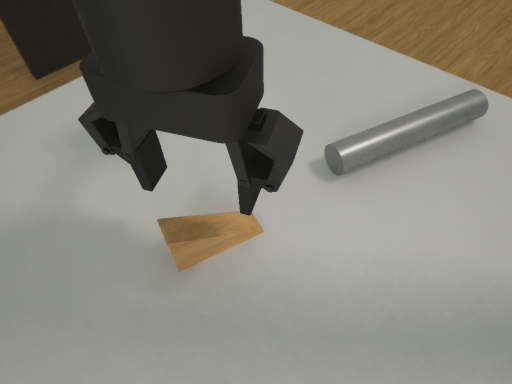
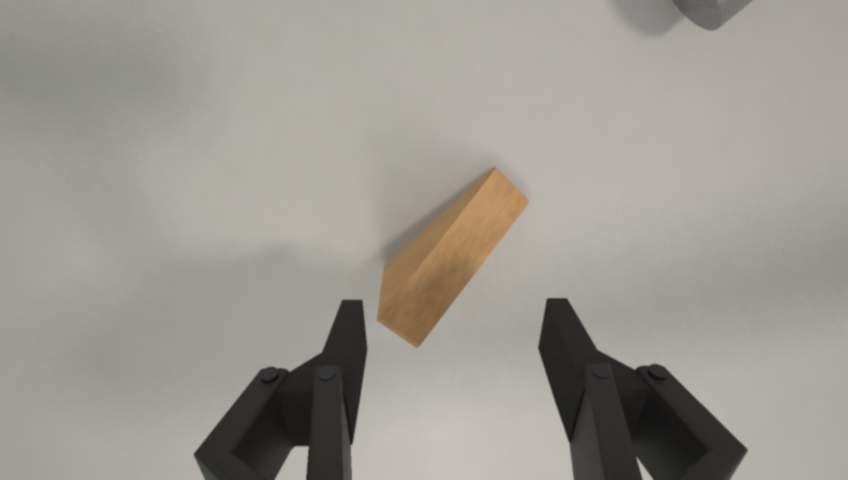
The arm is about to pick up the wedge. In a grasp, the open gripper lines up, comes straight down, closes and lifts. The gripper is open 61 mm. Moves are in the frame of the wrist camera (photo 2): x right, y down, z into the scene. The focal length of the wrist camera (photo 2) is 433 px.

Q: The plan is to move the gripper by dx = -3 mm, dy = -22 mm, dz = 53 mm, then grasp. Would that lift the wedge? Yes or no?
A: Yes

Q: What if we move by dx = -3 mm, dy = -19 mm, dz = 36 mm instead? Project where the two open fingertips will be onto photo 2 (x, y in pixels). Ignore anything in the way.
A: [369, 265] and [511, 264]

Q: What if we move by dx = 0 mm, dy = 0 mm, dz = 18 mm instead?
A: [371, 316] and [529, 315]

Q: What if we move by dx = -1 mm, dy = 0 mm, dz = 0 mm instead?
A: [363, 325] and [539, 324]

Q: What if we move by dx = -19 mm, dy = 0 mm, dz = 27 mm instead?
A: [326, 312] and [476, 311]
